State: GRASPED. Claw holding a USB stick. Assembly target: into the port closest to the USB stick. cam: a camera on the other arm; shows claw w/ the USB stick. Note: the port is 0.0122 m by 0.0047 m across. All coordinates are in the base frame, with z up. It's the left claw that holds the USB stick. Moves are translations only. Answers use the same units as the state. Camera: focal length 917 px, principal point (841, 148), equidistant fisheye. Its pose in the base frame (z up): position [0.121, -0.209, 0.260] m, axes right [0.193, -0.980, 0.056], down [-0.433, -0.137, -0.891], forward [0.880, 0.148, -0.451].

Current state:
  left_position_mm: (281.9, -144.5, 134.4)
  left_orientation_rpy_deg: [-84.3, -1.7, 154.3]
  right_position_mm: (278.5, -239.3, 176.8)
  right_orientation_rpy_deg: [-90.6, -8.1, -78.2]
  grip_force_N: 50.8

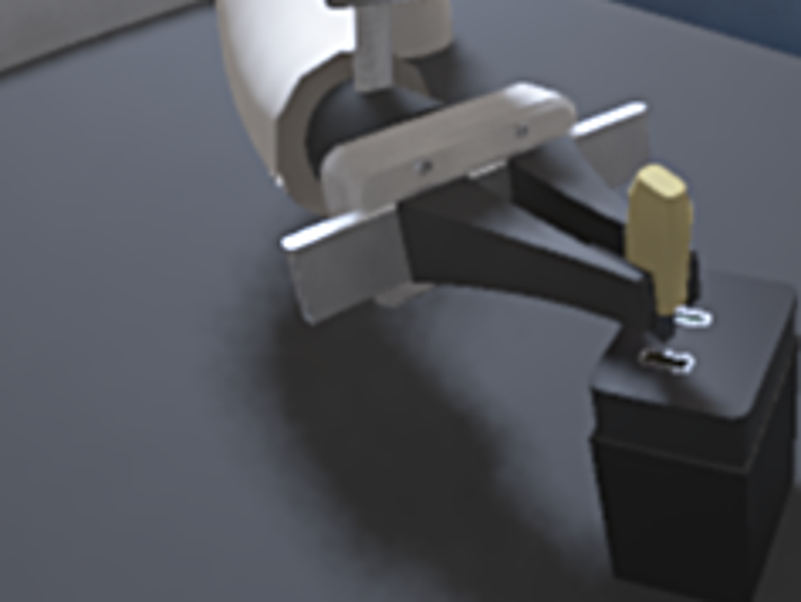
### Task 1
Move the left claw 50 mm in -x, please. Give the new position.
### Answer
(231.9, -144.5, 134.4)
